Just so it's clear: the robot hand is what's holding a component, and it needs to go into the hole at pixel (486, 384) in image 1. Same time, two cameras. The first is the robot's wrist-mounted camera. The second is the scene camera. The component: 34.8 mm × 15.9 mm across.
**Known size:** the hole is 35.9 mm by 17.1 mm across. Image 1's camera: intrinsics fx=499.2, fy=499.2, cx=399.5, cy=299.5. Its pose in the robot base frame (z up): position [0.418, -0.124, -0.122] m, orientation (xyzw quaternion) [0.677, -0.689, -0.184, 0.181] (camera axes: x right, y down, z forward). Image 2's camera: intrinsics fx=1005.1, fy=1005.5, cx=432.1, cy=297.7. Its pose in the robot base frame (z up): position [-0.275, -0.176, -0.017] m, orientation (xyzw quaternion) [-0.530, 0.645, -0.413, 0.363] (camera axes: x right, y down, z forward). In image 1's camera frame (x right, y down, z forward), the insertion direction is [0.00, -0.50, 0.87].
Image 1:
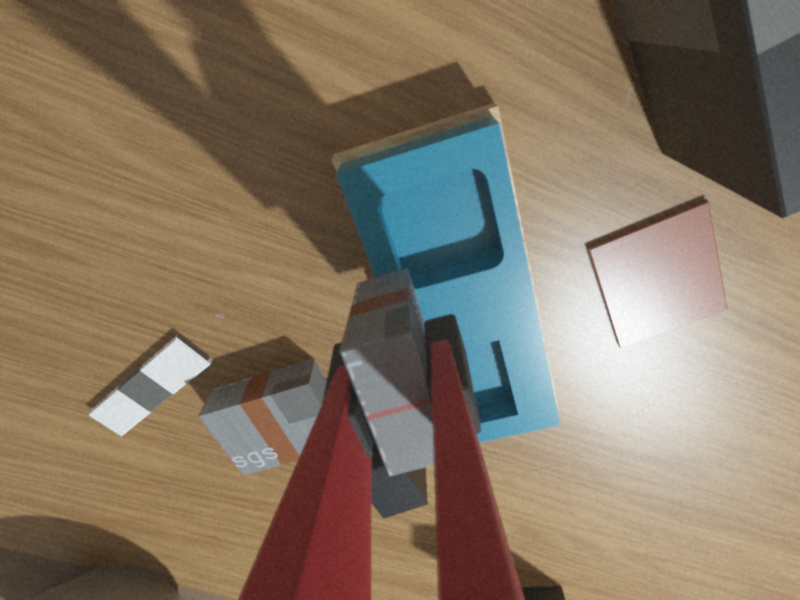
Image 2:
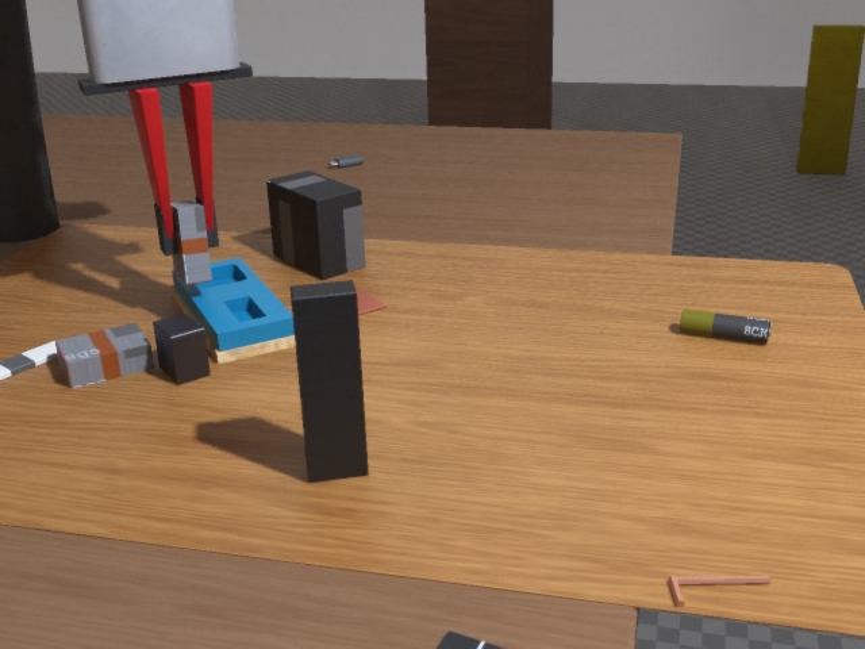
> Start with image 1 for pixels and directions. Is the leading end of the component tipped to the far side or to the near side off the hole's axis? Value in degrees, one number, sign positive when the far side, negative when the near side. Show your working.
If it were straight, the component would be seen about 33° from end-on
It's seen about 23° from end-on
Its tail end leans 33 - 23 = 10° to the near side, so its leading end points to the far side
Final answer: 10
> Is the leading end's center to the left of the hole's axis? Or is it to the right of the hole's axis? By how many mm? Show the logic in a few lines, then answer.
Leading end at (399, 325), hole at (486, 384)
Gap along the axis ≈ 10.2 mm
Pushed straight in, it lands at (399, 309)
Its miss has a component of 75.9 px left
Scale that way ≈ 2.89 px/mm
Offset = 75.9 / 2.89 = 26.3 mm
Final answer: left, 26.3 mm
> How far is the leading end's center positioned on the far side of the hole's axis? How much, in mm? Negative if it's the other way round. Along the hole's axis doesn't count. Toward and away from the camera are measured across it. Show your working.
Image 1: leading end at (399, 325), hole at (486, 384)
Image 2: leading end at (193, 278), hole at (244, 308)
Let g be the gap along the axis, d the offset away from image 1's camera, and s the offset to the right in image 1
s ≈ -26.2 mm
In image 1 it looks -23.0 mm out along the axis: 0.65 g + 0.75 d + 0.08 s = -23.0
In image 2 it looks 22.7 mm out along the axis: 0.92 g - 0.39 d + 0.04 s = 22.7
Solving: g = 10.2 mm, d = -36.7 mm
Final answer: -36.7
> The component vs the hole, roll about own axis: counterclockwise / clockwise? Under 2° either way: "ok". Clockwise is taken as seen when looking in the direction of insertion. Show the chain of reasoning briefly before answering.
Across its leading end, its midline runs from (376, 332) to (422, 319)
Matched to the hole, that would run from (376, 332) to (422, 319)
So it's rolled about 0°
Final answer: ok
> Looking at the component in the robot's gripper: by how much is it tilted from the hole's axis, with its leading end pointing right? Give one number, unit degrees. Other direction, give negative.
-1
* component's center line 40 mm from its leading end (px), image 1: (398, 392)
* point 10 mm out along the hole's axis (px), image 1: (490, 403)
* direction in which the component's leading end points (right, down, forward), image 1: [0.00, -0.34, 0.94]
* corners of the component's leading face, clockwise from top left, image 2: (175, 275), (198, 272), (211, 281), (187, 284)
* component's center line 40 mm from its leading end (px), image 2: (185, 215)
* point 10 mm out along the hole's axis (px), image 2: (242, 293)
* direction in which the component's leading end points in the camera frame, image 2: [0.06, 0.97, 0.24]
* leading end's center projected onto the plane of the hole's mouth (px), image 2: (195, 293)
